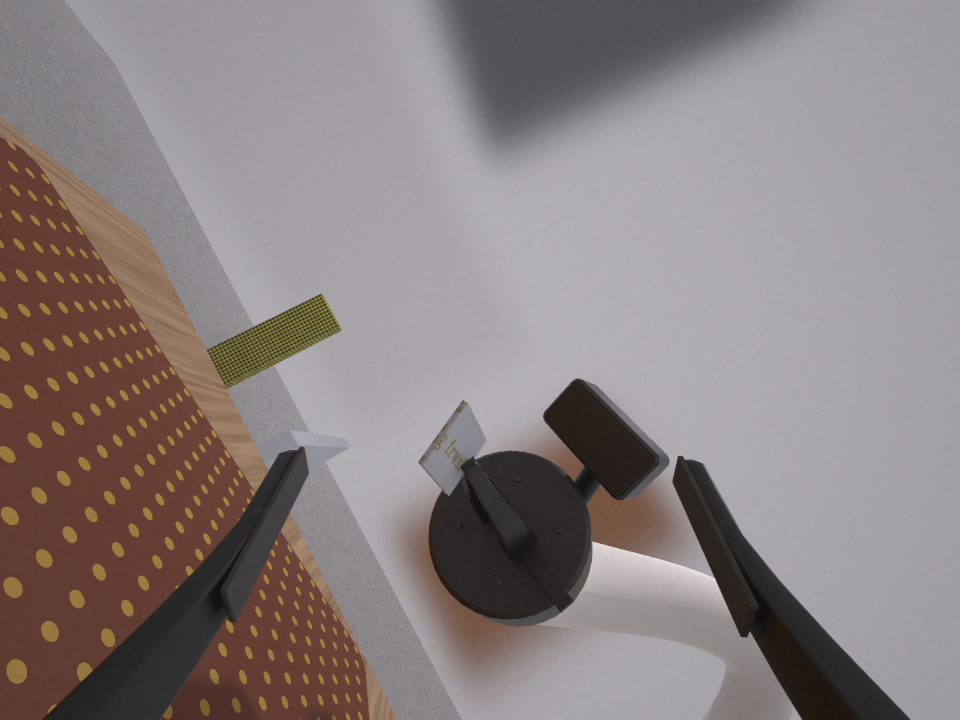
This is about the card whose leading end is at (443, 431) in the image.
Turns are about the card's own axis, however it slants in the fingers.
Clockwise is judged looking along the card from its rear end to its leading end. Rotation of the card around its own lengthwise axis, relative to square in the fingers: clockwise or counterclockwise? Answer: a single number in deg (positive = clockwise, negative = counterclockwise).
19
